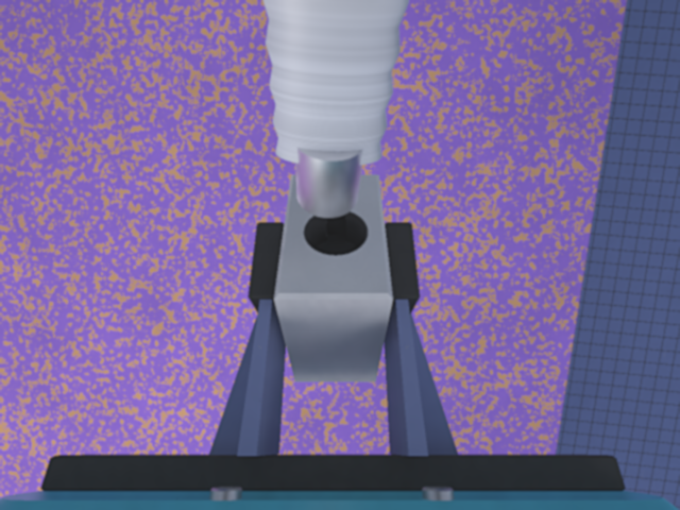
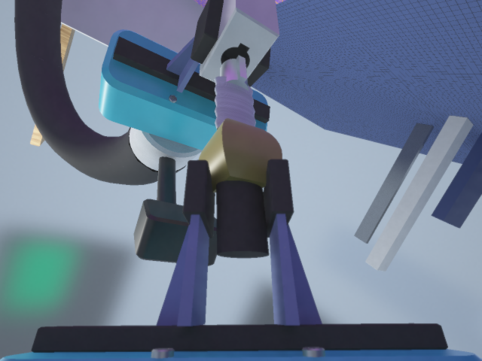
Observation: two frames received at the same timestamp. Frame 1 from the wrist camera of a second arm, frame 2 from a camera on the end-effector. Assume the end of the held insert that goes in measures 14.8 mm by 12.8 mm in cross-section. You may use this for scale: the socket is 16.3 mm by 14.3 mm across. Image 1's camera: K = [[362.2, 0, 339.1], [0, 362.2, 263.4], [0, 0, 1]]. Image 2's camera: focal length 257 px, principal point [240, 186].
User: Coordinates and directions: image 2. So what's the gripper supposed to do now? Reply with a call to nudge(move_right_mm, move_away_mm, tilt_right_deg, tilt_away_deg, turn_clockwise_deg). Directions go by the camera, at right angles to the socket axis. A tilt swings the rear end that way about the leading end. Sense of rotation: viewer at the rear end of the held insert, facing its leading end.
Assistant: nudge(1.0, 1.7, -3, -2, 2)
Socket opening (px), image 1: [335, 231]
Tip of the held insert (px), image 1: [327, 197]
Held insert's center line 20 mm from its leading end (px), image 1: [331, 105]
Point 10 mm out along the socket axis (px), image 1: [335, 197]
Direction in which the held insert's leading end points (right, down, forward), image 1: [-0.06, 0.62, 0.78]
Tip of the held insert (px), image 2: [233, 69]
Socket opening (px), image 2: [235, 60]
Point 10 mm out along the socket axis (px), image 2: [235, 74]
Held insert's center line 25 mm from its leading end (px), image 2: [235, 109]
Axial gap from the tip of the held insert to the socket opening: 9.0 mm
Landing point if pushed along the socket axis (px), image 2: [233, 57]
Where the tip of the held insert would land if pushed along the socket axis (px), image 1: [328, 227]
